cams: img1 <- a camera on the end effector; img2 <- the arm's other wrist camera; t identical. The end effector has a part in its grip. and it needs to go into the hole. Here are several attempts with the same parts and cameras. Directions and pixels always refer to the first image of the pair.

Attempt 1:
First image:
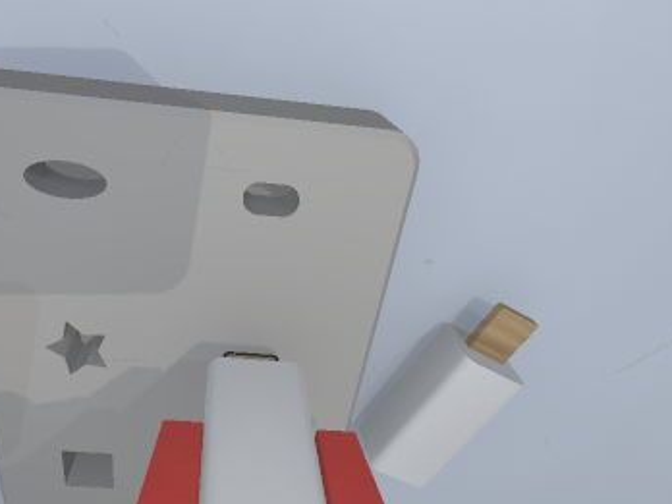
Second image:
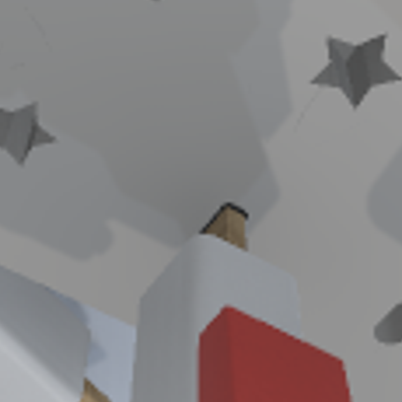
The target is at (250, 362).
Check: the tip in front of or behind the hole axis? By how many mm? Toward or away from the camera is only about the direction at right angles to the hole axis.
0 mm

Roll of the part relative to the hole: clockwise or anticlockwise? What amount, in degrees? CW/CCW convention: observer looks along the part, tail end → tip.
0 deg

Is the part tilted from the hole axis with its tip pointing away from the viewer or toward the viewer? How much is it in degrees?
0 deg

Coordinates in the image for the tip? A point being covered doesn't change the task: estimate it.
(250, 362)

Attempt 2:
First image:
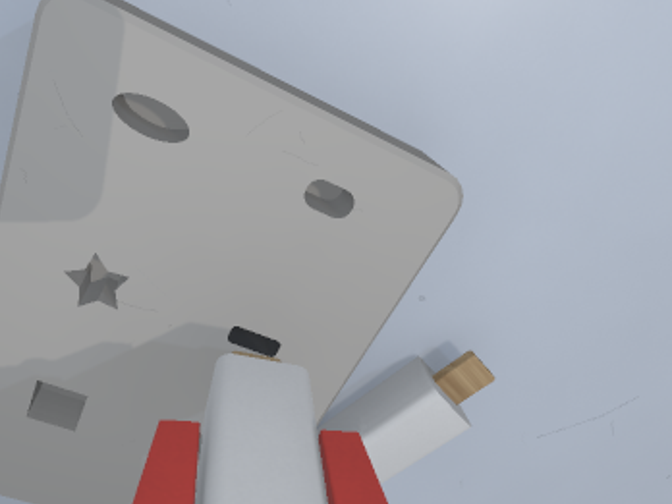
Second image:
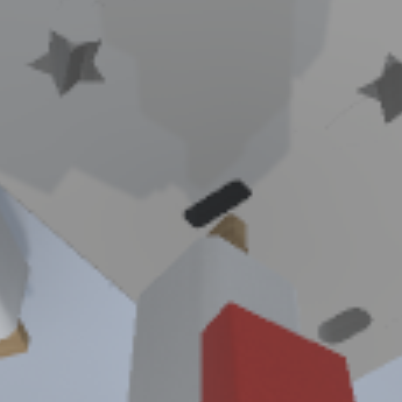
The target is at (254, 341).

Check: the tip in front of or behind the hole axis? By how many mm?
0 mm

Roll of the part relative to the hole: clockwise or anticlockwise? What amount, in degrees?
Anticlockwise, 12 deg

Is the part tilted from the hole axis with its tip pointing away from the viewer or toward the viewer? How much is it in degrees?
Toward, 1 deg

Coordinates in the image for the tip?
(255, 361)

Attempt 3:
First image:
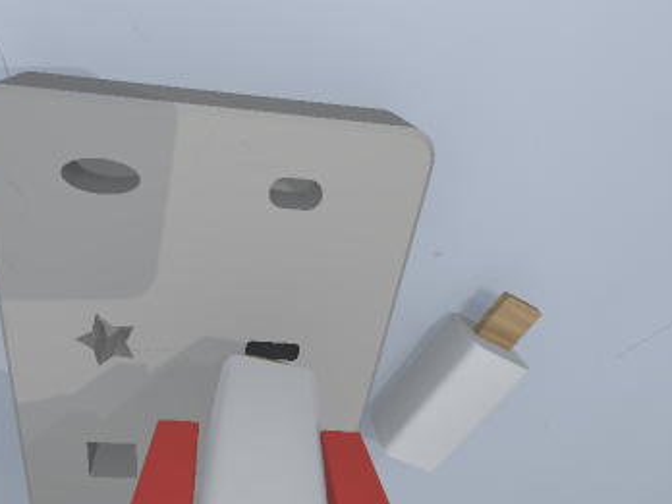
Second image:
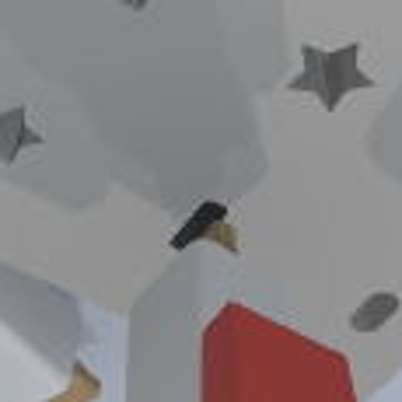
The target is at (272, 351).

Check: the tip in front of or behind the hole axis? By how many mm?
0 mm

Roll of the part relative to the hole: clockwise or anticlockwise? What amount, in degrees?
Clockwise, 6 deg

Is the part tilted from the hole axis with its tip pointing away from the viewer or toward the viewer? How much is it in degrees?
Away, 1 deg

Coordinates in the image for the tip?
(264, 364)

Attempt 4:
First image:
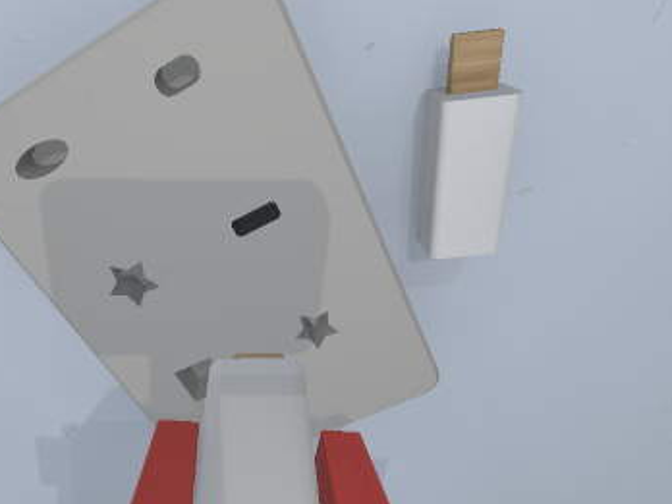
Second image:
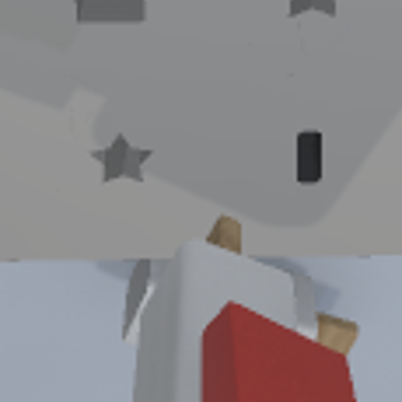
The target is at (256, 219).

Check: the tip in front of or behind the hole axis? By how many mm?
Behind, 19 mm

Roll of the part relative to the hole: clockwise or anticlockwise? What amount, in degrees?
Clockwise, 26 deg

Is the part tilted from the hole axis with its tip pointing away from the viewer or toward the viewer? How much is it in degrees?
Toward, 1 deg

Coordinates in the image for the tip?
(258, 359)
